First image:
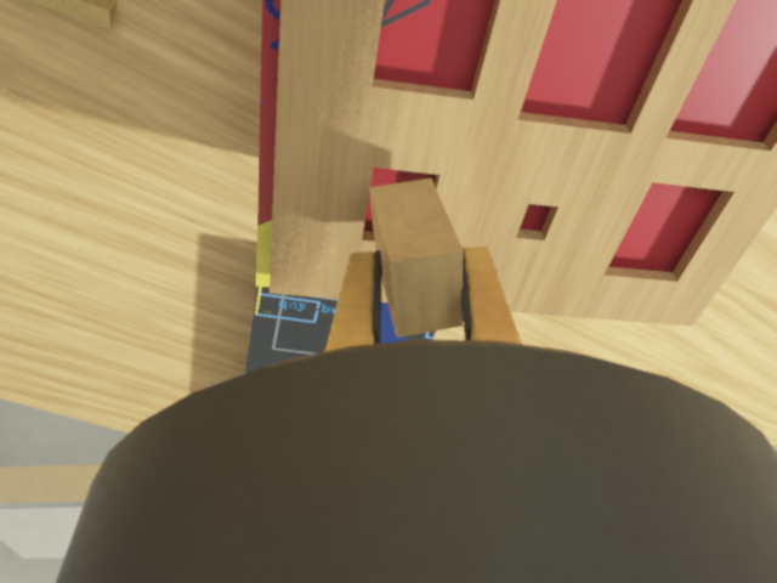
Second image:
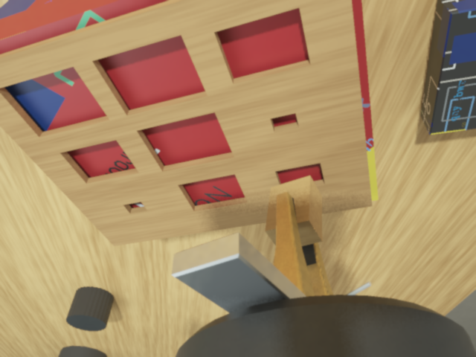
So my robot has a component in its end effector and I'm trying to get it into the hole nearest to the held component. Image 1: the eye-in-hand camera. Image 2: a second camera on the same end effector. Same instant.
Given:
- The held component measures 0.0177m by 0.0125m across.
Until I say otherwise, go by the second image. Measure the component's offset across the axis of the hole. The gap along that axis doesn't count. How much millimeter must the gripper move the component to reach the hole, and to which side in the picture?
2.2 mm to the right
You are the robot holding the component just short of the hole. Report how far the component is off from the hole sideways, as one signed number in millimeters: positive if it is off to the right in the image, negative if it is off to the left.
-2.2 mm
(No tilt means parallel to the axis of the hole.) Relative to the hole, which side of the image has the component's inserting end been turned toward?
Right
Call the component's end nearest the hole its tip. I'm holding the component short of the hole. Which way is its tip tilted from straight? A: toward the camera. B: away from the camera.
B
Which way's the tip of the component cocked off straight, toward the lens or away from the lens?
Away
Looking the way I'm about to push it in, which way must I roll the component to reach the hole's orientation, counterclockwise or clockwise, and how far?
Clockwise, 13°.
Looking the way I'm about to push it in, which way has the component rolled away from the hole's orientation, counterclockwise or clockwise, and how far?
Counterclockwise, 13°.
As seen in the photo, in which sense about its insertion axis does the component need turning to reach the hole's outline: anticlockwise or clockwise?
clockwise
